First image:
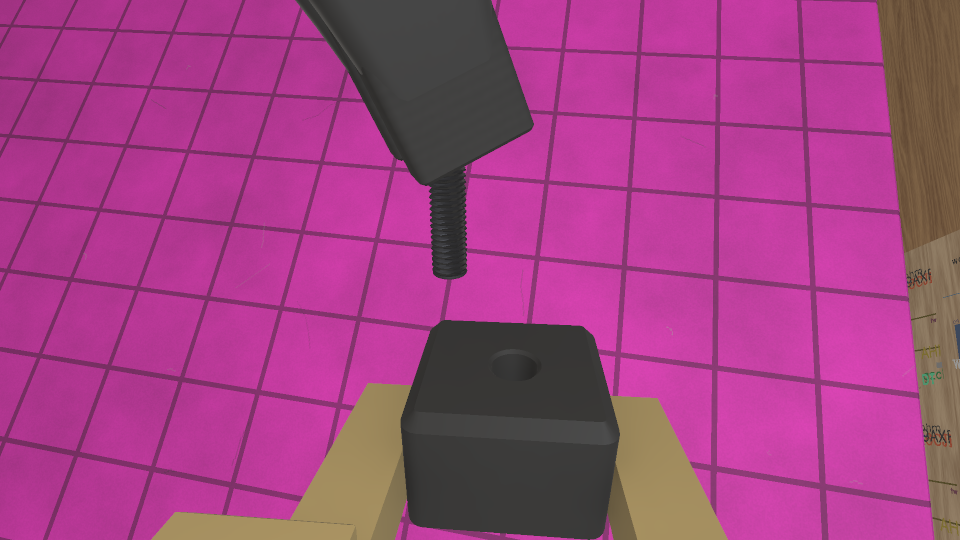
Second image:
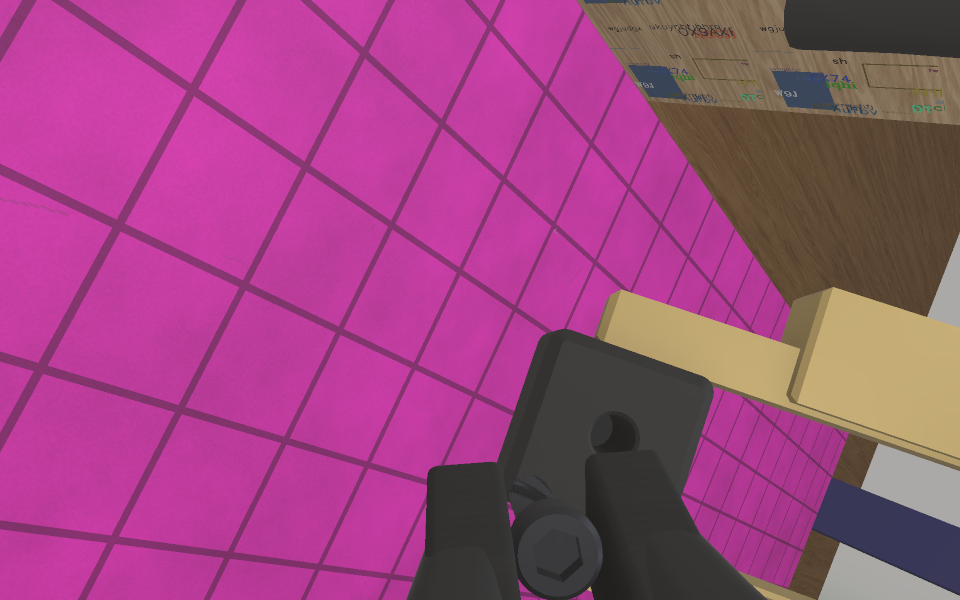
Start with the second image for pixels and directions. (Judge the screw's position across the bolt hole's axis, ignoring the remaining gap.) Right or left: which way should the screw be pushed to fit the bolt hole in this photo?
It should be pushed to the right.
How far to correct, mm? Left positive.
-14.3 mm
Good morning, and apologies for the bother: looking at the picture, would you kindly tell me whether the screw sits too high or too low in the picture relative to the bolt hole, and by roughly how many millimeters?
Too low, by 7.0 mm
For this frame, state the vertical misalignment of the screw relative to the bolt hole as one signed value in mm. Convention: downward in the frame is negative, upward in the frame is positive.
-7.0 mm
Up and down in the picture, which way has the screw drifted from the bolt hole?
Down
